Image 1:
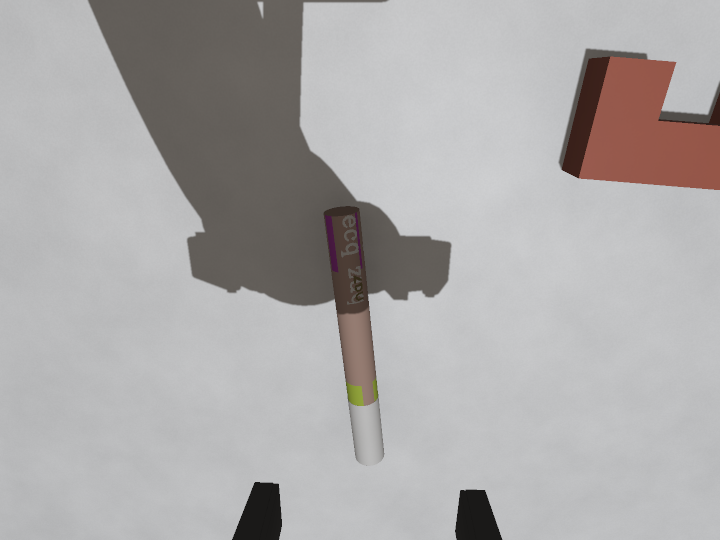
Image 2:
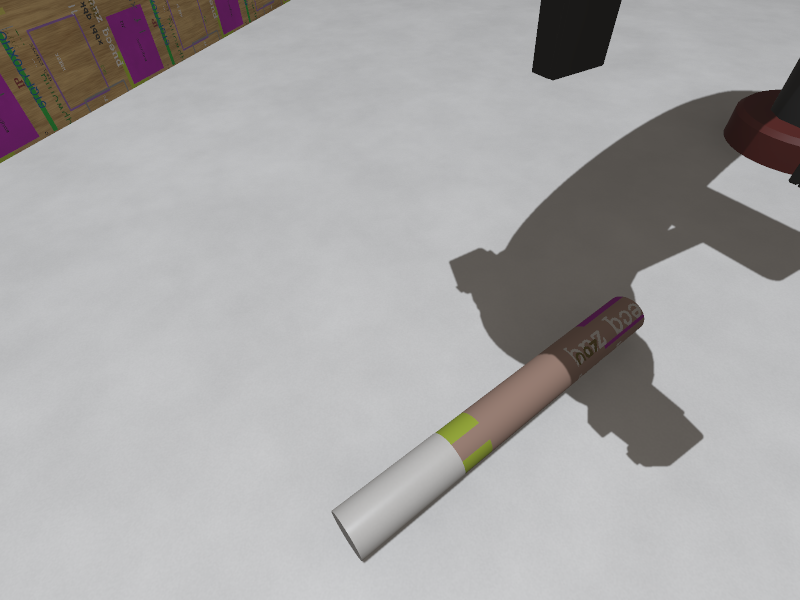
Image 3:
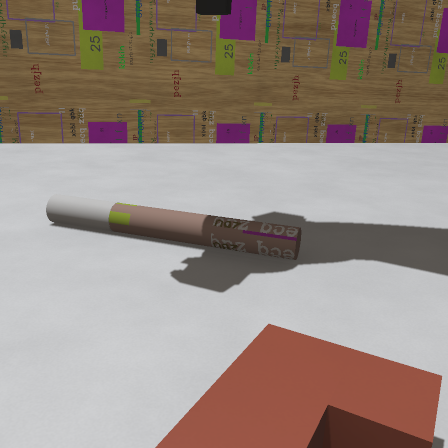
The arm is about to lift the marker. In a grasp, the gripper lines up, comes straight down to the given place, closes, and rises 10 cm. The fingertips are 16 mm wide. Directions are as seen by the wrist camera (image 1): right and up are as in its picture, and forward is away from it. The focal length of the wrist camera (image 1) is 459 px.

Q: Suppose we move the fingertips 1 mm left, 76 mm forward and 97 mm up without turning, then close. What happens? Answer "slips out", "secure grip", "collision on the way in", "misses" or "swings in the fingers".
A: secure grip

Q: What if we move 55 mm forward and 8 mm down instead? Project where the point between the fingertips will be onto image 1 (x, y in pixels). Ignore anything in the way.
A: (366, 455)

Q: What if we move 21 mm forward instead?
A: (367, 474)
